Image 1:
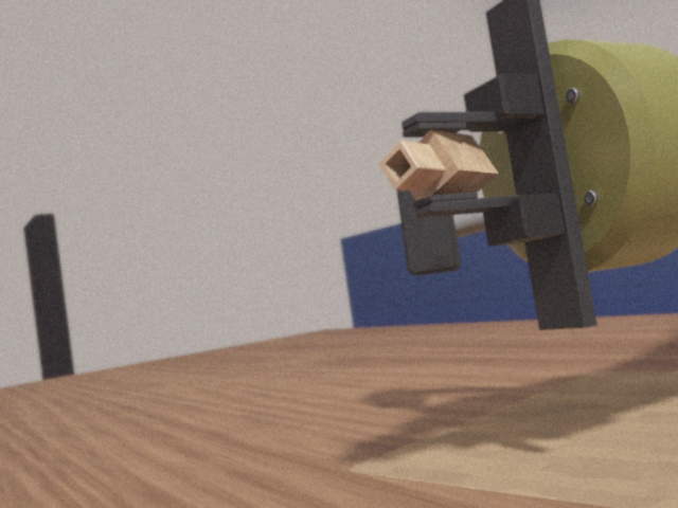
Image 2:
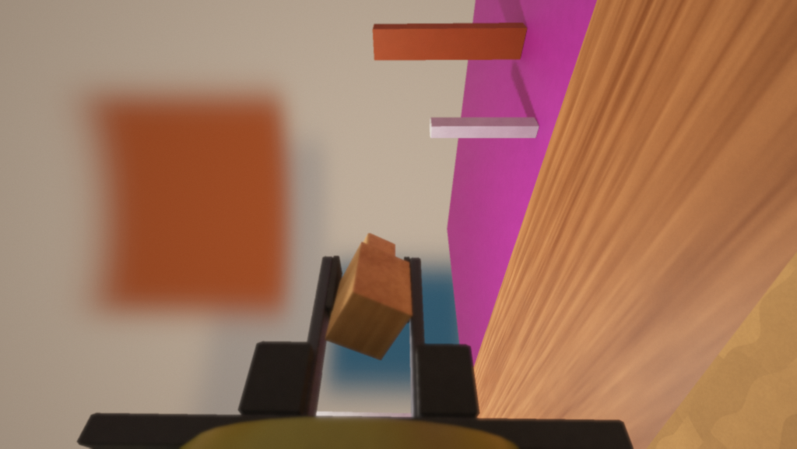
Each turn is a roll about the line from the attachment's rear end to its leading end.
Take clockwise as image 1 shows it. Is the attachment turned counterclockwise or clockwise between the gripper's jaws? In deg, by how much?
26 deg counterclockwise
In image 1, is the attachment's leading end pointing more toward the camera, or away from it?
toward
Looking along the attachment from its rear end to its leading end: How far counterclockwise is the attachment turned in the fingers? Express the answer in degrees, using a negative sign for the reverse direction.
-26
